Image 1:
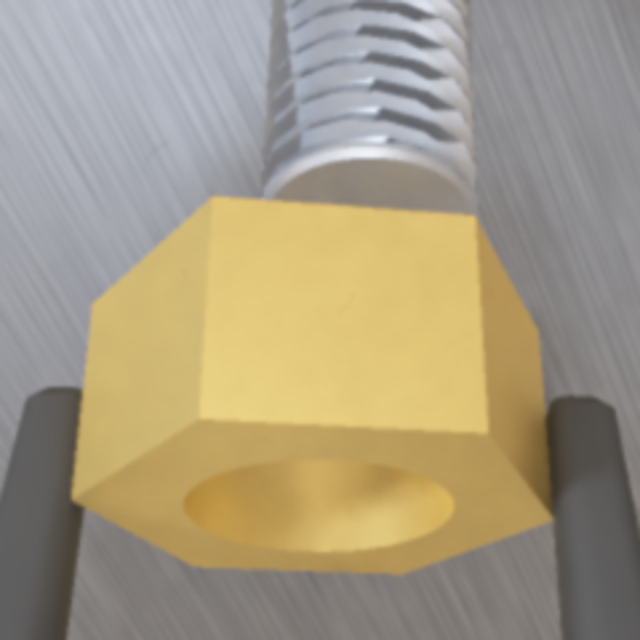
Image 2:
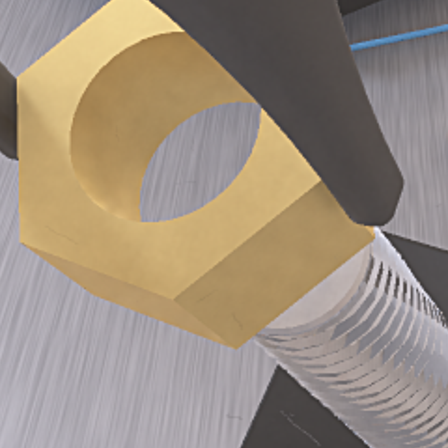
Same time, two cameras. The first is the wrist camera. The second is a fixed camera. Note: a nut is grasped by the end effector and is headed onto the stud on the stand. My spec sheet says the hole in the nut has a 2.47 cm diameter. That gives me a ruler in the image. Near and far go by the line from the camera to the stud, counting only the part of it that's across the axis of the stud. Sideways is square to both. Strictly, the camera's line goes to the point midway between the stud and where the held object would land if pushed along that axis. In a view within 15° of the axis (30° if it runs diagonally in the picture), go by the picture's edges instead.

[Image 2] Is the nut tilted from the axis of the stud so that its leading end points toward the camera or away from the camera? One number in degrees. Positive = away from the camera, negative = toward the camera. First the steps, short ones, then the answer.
Leading end at (226, 189)
20 mm back along its center line: (165, 126)
If it were straight, that would be at (164, 120)
The difference has a component of 5.0 px toward the camera
At about 6.84 px/mm, that's 5.0 / 6.84 = 0.7 mm
Its rear end leans asin(0.7 / 20) = 2° that way, so its leading end points away from the camera
Answer: 2
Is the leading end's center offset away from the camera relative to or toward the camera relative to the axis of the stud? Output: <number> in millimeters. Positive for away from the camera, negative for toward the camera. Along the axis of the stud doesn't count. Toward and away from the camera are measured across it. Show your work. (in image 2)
Image 2: leading end at (226, 189), stud at (287, 252)
Image 1: leading end at (320, 315), stud at (369, 223)
Let g be the gap along the axis, d the offset away from image 2's camera, and s the offset to the right in image 2
s ≈ -0.4 mm
In image 2 it looks 11.4 mm out along the axis: 0.51 g + 0.86 d = 11.4
In image 1 it looks 9.1 mm out along the axis: 0.81 g - 0.33 d - 0.49 s = 9.1
Solving: g = 13.2 mm, d = 5.4 mm
Answer: 5.4
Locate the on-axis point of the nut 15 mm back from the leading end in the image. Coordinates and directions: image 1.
(319, 455)
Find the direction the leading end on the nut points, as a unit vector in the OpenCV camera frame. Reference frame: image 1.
[0.00, -0.90, 0.43]
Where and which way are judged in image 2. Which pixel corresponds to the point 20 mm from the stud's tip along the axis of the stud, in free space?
(233, 192)
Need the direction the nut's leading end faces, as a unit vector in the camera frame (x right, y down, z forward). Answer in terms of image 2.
[0.31, 0.31, 0.90]
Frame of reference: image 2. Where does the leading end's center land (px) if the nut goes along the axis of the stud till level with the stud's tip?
(262, 228)
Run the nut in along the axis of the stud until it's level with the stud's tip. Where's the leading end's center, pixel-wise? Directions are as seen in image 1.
(324, 207)
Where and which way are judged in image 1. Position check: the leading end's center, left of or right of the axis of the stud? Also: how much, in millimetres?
4.8 mm left
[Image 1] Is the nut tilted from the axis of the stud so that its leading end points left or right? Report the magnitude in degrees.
1° left
